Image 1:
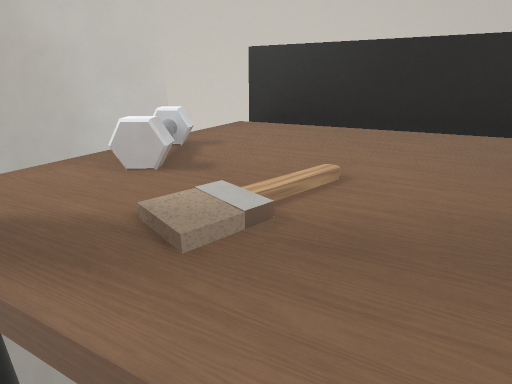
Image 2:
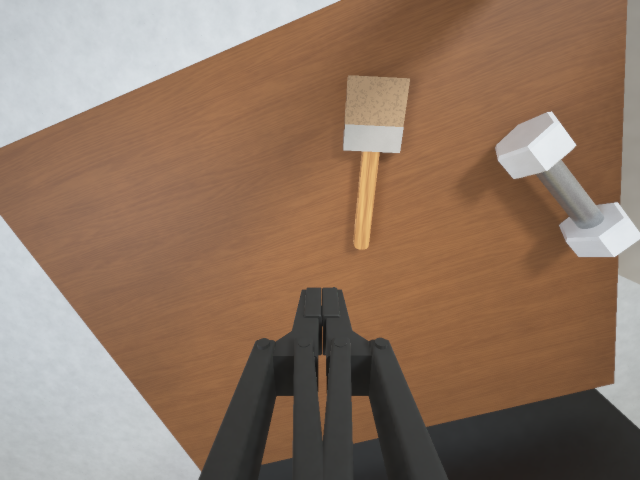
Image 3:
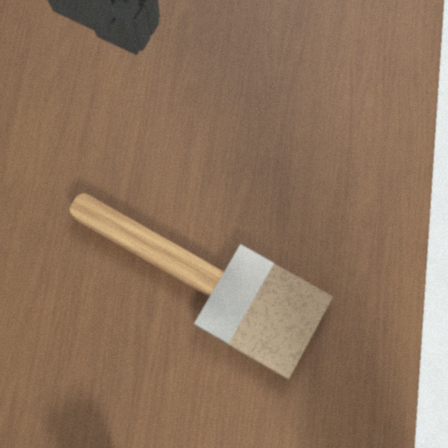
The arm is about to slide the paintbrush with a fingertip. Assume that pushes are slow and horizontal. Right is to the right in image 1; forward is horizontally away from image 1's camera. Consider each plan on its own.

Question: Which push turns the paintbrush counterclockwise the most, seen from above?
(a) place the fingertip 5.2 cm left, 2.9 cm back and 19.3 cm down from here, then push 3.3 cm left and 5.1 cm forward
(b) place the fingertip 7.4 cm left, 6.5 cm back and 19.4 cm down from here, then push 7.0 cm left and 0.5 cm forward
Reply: (a)
